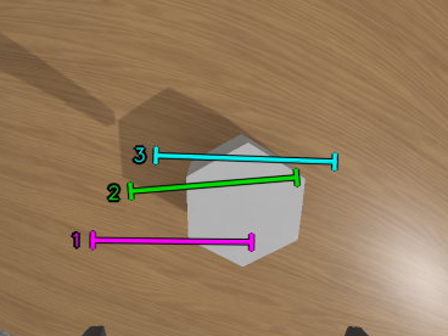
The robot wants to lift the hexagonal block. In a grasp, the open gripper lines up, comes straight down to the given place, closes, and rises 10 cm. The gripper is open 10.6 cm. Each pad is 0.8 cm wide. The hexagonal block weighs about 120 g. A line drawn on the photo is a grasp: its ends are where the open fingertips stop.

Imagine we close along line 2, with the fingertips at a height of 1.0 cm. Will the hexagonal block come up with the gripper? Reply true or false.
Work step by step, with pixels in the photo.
Open fingertips: (130, 191) and (296, 177)
Way in: clear.
The fingers overlap it by 2.7 cm from their tips.
Width at the pads: 6.3 cm
Once gripped, the pads press on it head-on.
Weight: about 120 g
Center of mass: (242, 198), 0.9 cm horizontally from the middle of where it's gripped
The pads can hold that.
Answer: true
